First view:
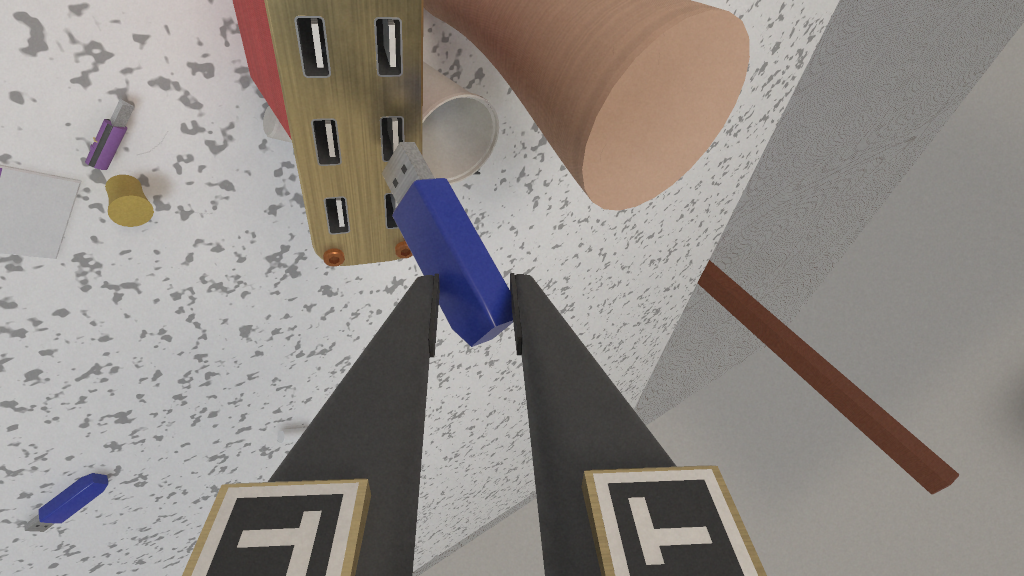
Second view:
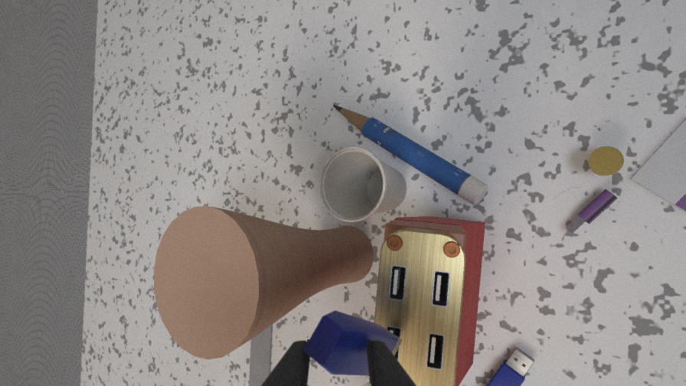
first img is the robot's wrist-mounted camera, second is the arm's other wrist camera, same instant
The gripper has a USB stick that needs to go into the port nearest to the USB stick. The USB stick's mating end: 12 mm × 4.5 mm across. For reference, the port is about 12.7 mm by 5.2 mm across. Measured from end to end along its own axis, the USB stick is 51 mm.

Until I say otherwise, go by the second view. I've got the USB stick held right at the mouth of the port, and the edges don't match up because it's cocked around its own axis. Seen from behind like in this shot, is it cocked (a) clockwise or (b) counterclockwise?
a
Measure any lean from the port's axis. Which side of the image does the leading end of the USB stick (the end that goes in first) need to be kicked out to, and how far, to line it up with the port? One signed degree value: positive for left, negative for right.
20°
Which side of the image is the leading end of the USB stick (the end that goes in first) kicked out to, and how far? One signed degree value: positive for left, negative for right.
-20°
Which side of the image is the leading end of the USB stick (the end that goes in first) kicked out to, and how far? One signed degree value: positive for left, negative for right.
-20°
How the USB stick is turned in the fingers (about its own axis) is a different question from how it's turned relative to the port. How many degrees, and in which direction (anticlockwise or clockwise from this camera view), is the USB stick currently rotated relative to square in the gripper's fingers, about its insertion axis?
34°, clockwise
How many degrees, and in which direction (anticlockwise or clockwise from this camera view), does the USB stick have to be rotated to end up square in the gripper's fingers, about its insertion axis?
34°, anticlockwise
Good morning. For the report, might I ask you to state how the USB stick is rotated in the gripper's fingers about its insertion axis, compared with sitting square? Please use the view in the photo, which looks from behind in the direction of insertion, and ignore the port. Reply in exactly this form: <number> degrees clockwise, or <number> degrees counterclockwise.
34 degrees clockwise
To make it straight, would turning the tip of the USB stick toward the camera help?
Yes
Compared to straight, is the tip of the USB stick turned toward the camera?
No
